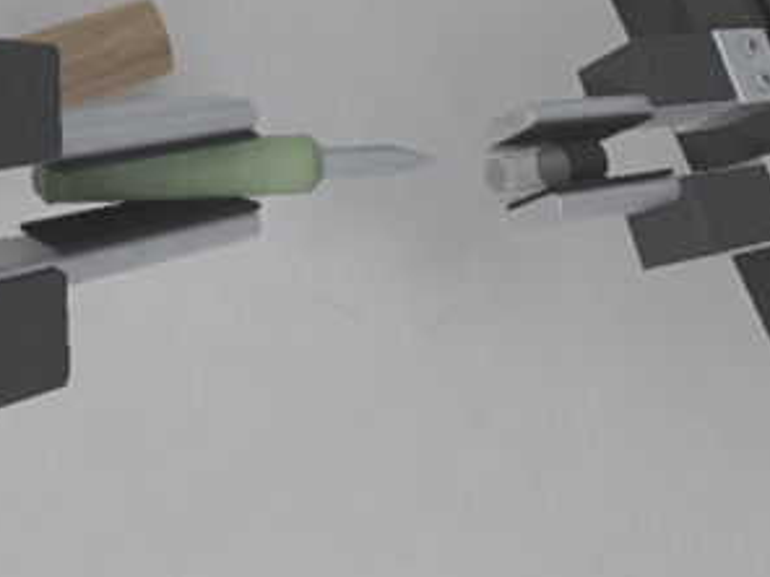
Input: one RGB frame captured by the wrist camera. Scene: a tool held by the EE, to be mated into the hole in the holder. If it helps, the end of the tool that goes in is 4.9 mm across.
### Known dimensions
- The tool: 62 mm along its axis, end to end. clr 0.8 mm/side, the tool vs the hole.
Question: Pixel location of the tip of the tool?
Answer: x=434, y=159

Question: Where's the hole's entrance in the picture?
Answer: x=495, y=175

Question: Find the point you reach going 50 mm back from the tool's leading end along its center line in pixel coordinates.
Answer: x=115, y=170

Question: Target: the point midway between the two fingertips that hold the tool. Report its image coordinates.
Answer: x=232, y=162

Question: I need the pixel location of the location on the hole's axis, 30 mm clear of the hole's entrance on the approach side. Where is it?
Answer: x=360, y=197

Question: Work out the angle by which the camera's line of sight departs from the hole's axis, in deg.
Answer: 52 degrees

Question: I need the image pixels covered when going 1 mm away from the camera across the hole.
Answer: 3.3

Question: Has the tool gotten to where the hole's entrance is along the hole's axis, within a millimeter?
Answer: no

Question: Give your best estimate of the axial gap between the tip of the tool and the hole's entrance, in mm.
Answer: 25.4 mm

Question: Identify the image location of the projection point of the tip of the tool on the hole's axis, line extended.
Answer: x=382, y=194

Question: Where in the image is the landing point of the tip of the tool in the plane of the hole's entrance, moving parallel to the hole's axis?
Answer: x=553, y=141

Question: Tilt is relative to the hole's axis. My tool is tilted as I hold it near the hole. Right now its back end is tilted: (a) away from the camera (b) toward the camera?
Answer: a

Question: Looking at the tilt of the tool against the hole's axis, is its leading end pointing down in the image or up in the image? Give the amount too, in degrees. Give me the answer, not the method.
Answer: down, 6 degrees

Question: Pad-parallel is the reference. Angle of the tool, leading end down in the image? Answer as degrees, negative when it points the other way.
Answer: 2

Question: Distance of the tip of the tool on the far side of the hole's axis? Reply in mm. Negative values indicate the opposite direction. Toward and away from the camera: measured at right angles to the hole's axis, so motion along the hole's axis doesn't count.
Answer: -17.8

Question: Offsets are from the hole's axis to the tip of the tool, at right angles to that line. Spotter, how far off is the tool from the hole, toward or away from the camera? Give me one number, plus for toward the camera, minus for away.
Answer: +17.8 mm

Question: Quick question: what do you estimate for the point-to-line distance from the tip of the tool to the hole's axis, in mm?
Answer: 18.3 mm
